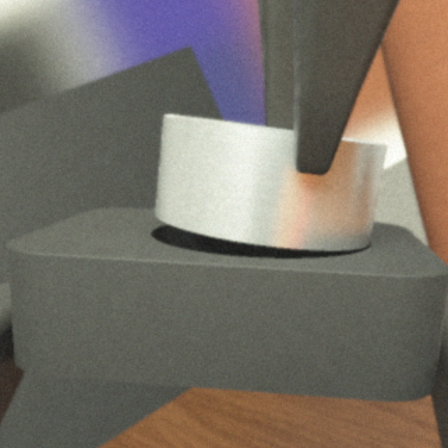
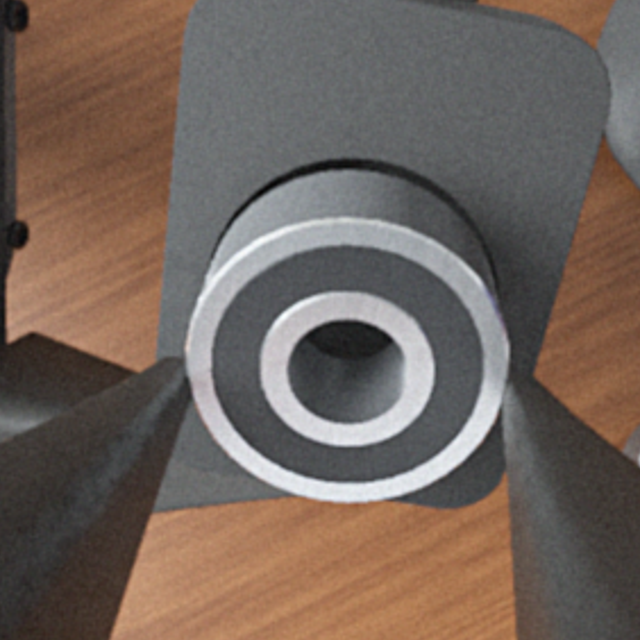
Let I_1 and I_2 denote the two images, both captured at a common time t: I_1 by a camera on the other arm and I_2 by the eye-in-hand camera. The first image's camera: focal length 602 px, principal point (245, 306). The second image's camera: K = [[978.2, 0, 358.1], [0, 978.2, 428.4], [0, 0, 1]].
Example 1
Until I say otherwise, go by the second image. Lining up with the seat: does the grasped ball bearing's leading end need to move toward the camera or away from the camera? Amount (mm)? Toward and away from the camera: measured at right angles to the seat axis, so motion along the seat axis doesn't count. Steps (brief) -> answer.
The second image: leading end at (350, 312), seat at (351, 305)
The first image: leading end at (262, 226), seat at (260, 235)
Let g be the gap along the axis, d the offset away from the second image's camera, and s the offset to the right in the second image
s ≈ -0.1 mm
In the second image it looks 0.7 mm out along the axis: 0.35 g + 0.94 d = 0.7
In the first image it looks 1.6 mm out along the axis: 0.99 g + 0.01 d + 0.17 s = 1.6
Solving: g = 1.6 mm, d = 0.1 mm
Final answer: Toward, 0.1 mm

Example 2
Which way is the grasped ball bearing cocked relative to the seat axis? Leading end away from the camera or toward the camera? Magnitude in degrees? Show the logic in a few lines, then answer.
Leading end at (350, 312)
10 mm back along its center line: (348, 350)
If it were straight, that would be at (348, 344)
The difference has a component of 7.1 px away from the camera
At about 8.25 px/mm, that's 7.1 / 8.25 = 0.9 mm
Its rear end leans asin(0.9 / 10) = 5° that way, so its leading end points toward the camera
Final answer: Toward, 5°

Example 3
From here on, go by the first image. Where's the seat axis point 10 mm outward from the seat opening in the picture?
(264, 173)

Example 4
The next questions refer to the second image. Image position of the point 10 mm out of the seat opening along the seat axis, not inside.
(350, 337)

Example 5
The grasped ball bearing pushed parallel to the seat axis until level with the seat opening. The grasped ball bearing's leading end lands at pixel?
(350, 307)

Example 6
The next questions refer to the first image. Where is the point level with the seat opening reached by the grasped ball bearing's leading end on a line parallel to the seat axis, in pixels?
(262, 235)
